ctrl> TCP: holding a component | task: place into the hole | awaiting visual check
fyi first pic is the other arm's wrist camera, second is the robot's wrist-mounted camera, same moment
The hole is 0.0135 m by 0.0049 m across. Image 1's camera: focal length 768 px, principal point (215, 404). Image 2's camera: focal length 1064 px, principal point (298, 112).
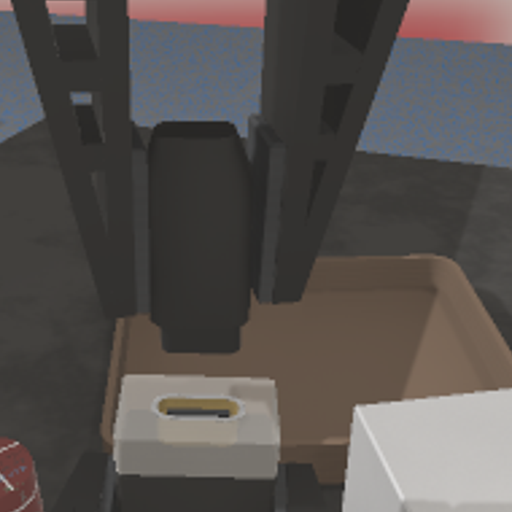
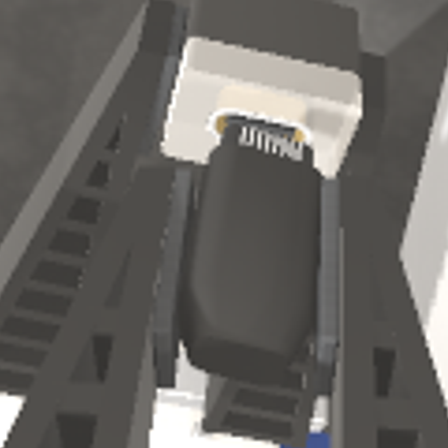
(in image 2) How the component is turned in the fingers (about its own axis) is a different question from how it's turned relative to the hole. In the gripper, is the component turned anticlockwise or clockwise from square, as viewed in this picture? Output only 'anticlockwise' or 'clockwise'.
clockwise
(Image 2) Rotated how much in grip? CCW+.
-16°
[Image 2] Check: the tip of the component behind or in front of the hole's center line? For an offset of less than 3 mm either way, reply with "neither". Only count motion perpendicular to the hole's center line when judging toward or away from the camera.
in front
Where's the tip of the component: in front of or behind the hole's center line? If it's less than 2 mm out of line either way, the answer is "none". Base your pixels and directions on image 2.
in front
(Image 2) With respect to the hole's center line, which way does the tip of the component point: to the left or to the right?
right
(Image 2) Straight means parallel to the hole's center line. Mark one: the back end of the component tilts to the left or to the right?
left
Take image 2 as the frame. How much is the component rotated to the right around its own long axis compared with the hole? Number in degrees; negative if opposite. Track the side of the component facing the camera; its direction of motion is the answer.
+3
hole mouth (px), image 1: (198, 407)
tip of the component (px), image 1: (201, 346)
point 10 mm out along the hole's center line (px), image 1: (199, 357)
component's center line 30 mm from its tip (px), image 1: (195, 168)
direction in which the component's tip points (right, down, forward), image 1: [0.01, 0.79, 0.62]
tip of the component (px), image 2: (268, 143)
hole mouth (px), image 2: (260, 131)
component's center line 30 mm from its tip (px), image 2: (243, 322)
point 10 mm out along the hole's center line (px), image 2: (256, 181)
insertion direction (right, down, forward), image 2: [0.02, -0.67, 0.74]
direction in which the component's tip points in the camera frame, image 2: [0.07, -0.67, 0.74]
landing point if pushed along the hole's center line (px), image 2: (270, 103)
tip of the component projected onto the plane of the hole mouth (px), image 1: (199, 386)
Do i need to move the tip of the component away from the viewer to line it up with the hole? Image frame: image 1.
no
